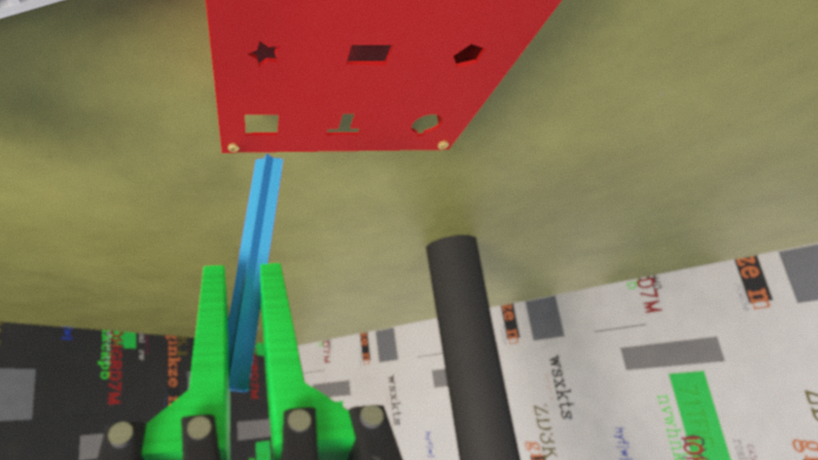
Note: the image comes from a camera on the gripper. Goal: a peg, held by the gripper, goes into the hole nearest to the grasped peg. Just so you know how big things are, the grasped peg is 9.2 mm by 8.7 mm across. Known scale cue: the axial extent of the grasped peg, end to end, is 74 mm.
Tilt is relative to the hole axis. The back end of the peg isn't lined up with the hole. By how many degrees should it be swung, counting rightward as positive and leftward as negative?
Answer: +11°
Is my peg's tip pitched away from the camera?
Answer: Yes.
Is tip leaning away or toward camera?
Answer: away
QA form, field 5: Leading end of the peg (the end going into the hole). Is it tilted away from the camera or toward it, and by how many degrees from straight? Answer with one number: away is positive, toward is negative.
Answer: 3°
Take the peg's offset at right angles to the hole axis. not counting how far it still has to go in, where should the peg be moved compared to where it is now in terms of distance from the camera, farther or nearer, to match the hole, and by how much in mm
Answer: nearer, 7.4 mm
